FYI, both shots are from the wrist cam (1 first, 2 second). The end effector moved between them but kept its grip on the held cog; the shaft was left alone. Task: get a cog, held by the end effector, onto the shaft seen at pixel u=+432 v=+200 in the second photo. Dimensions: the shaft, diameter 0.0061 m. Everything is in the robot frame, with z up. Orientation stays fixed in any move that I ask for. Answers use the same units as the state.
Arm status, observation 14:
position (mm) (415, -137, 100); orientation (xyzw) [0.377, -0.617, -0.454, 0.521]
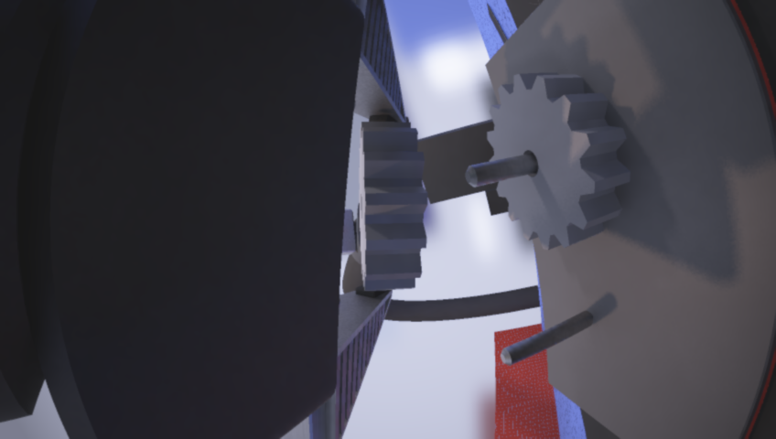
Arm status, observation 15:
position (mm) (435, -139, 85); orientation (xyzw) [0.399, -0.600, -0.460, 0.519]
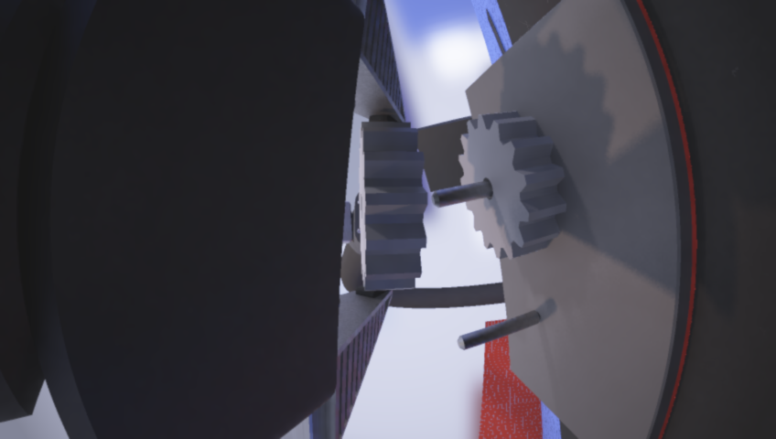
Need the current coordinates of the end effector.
(435, -139, 85)

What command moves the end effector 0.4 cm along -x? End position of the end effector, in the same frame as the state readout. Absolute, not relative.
(431, -139, 85)

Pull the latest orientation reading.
[0.399, -0.600, -0.460, 0.519]
